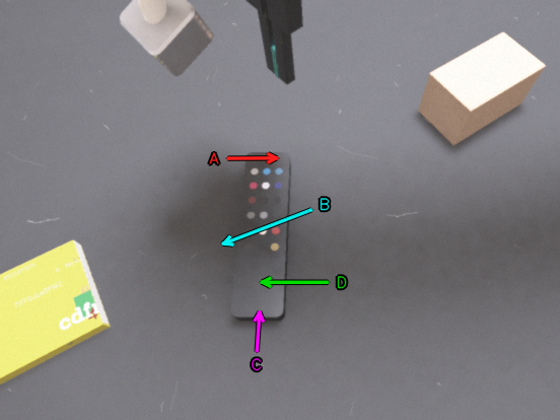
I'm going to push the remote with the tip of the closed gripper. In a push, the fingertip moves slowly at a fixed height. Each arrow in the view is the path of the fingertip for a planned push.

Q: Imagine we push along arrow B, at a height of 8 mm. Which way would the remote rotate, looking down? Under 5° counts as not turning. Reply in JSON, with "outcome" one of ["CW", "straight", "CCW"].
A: {"outcome": "CCW"}
